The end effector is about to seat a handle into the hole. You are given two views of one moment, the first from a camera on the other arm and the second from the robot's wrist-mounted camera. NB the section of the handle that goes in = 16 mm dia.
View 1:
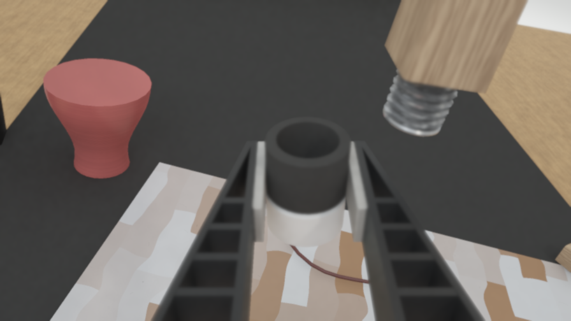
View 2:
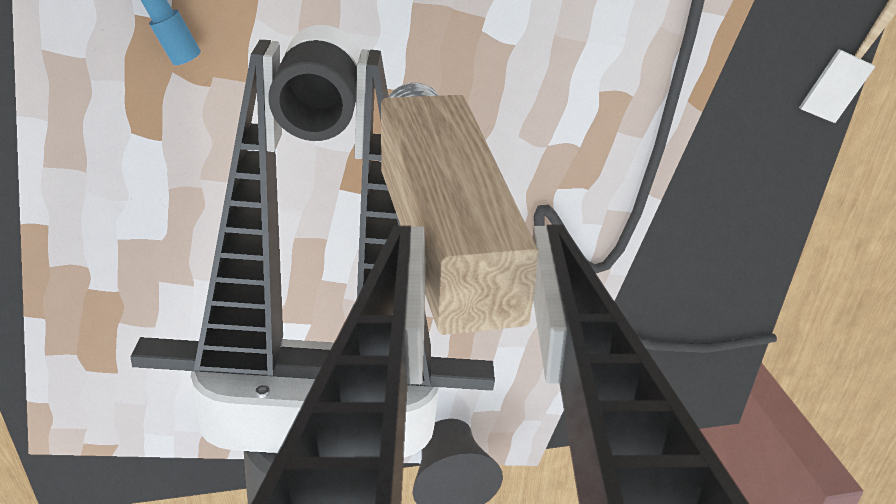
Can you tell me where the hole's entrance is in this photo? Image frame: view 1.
(307, 139)
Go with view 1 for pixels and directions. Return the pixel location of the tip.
(410, 120)
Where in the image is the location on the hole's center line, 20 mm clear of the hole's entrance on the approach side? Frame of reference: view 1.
(310, 69)
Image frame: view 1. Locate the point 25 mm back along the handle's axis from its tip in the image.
(448, 29)
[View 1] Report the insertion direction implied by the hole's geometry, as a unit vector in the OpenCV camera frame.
[0.00, 0.79, 0.61]
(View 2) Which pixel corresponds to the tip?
(412, 109)
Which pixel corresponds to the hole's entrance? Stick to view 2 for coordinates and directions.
(311, 103)
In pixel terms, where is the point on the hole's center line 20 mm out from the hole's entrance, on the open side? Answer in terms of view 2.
(299, 138)
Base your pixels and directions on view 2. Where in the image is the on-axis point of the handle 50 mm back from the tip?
(452, 208)
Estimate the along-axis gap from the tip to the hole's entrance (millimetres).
4.1 mm
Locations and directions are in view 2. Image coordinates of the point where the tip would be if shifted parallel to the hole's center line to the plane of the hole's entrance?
(412, 103)
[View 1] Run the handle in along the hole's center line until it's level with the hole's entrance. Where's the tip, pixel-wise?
(408, 133)
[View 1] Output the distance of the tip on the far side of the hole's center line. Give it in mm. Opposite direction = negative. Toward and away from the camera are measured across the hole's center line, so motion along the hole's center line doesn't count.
7.5
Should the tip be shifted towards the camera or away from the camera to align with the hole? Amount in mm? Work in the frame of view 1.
Towards, 7.5 mm
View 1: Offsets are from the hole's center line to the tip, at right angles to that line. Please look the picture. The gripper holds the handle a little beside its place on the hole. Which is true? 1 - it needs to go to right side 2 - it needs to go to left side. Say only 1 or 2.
2
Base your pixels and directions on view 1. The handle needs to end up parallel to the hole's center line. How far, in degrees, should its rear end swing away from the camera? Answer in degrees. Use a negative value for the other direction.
-4
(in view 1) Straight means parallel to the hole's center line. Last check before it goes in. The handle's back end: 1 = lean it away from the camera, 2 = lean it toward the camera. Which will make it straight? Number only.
2
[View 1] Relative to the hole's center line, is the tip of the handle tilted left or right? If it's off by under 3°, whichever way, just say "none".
Left
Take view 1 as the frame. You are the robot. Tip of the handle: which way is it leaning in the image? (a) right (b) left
b
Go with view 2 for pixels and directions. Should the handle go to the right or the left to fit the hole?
It should go to the left.
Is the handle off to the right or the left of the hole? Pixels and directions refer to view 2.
It's off to the right.
